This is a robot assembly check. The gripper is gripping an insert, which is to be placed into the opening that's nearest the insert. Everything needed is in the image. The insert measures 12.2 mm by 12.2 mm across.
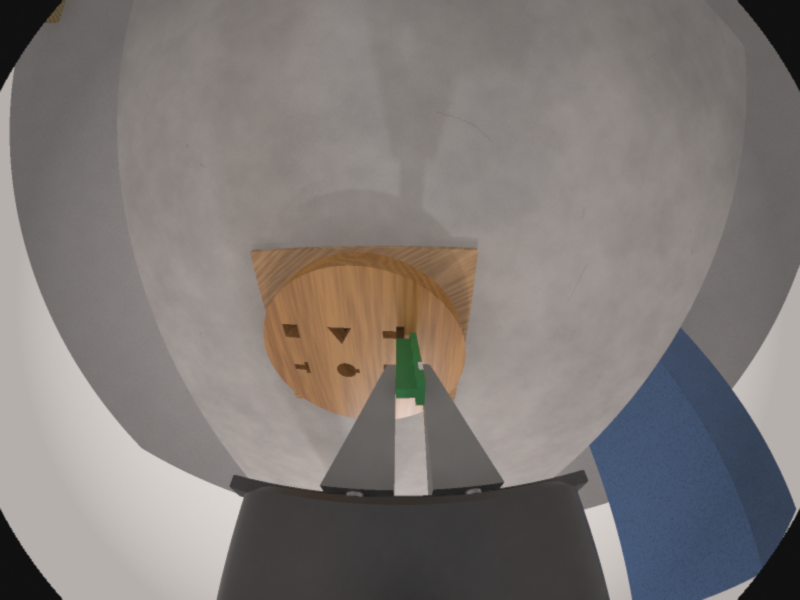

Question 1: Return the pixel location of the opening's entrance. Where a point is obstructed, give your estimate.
(393, 335)

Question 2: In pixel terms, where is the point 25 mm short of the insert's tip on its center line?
(407, 359)

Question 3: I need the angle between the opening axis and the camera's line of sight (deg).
39

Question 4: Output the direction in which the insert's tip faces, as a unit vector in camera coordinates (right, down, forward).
[-0.01, -0.23, 0.97]

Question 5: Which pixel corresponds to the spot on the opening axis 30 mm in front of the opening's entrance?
(389, 369)

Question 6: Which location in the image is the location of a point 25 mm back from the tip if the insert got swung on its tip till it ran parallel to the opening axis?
(404, 371)

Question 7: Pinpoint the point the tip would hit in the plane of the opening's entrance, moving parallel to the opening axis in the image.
(406, 339)

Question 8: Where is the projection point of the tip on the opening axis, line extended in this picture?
(393, 337)

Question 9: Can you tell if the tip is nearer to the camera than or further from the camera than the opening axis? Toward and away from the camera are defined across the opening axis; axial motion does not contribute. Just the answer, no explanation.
Further

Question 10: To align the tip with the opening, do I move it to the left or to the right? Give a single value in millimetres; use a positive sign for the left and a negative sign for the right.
+7.8

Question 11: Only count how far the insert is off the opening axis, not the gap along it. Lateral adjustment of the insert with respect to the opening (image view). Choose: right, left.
Left

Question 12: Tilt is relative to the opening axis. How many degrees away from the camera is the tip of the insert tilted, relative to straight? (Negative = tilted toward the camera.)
19°

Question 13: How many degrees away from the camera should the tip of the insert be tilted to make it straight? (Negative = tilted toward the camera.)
-19°

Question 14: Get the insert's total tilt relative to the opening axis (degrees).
19
